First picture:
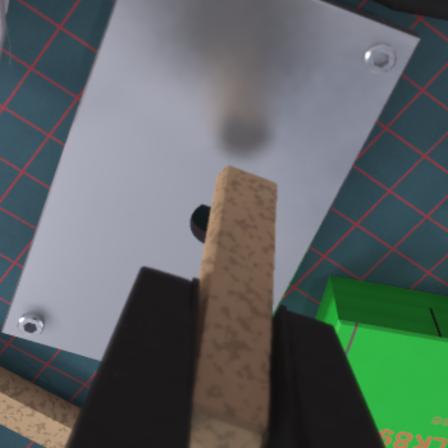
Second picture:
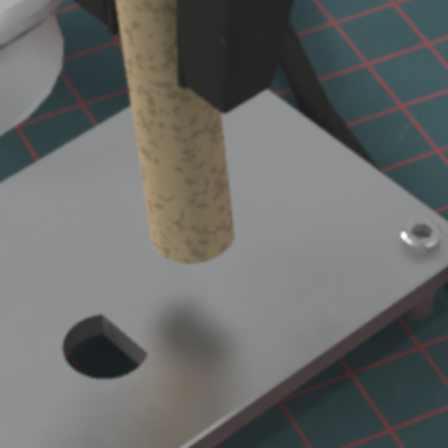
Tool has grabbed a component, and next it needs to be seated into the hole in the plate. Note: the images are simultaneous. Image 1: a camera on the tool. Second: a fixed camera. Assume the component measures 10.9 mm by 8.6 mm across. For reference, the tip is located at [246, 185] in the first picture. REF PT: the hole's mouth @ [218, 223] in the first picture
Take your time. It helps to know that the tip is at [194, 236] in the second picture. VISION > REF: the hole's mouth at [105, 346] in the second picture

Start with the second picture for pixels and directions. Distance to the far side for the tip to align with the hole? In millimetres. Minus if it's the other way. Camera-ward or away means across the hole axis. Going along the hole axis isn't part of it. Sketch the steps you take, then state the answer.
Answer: The second picture: tip at [194, 236], hole at [105, 346]
The first picture: tip at [246, 185], hole at [218, 223]
Let g be the gap along the axis, d the offset away from the second picture's camera, and s the offset to the right in the second picture
s ≈ 11.8 mm
In the second picture it looks 13.3 mm out along the axis: 0.66 g + 0.75 d - 0.03 s = 13.3
In the first picture it looks -6.7 mm out along the axis: 0.59 g - 0.69 d - 0.42 s = -6.7
Solving: g = 9.0 mm, d = 10.3 mm
Answer: -10.3
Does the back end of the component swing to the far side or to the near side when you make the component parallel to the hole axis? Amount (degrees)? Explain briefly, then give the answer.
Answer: Tip at [194, 236]
30 mm back along its center line: [170, 57]
If it were straight, that would be at [192, 58]
The difference has a component of 3.1 px to the far side
At about 5.63 px/mm, that's 3.1 / 5.63 = 0.6 mm
Its back end leans asin(0.6 / 30) = 1° that way, so its tip points to the near side
Answer: Near side, 1°
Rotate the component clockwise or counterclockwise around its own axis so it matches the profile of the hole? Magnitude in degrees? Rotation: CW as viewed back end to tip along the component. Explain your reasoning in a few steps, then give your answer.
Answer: Across its tip, its midline runs from [173, 251] to [214, 222]
Matched to the hole, that would run from [173, 251] to [214, 222]
So it's rolled about 0°
Answer: 0°
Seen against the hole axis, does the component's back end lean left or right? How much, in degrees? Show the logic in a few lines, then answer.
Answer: Tip at [194, 236]
30 mm back along its center line: [170, 57]
If it were straight, that would be at [192, 58]
The difference has a component of 21.0 px left
At about 8.5 px/mm, that's 21.0 / 8.5 = 2.5 mm
Its back end leans asin(2.5 / 30) = 5° that way, so its tip points right
Answer: Left, 5°
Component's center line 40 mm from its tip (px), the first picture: [226, 367]
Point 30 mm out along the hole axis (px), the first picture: [214, 338]
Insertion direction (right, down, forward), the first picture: [0.00, -0.39, 0.92]
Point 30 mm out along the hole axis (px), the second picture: [95, 178]
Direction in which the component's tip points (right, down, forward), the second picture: [0.08, 0.67, 0.74]
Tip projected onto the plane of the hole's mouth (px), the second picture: [194, 284]
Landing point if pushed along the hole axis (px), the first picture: [245, 159]
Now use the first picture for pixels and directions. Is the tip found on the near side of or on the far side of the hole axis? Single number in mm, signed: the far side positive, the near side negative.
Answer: -14.7
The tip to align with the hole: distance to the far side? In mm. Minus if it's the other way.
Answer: +14.7
